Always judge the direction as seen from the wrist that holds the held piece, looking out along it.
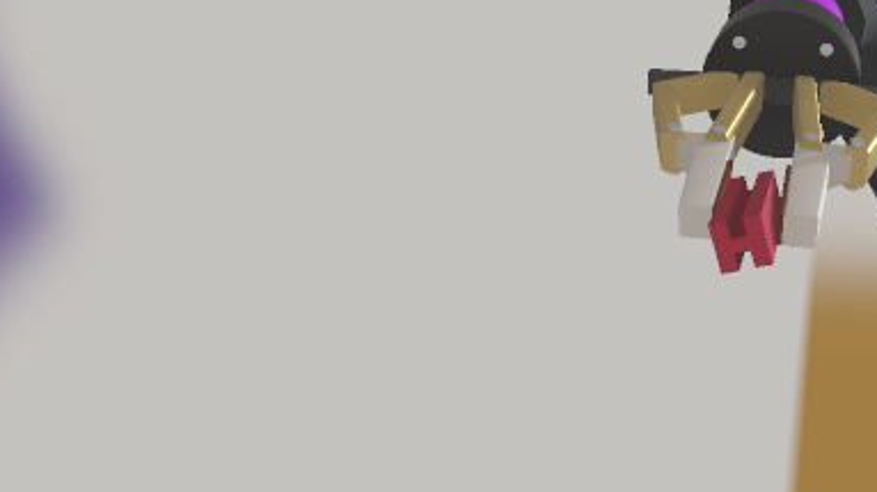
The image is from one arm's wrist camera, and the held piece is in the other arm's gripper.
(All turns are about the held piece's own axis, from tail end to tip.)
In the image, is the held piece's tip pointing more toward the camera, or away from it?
toward
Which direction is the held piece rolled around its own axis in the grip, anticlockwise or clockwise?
clockwise
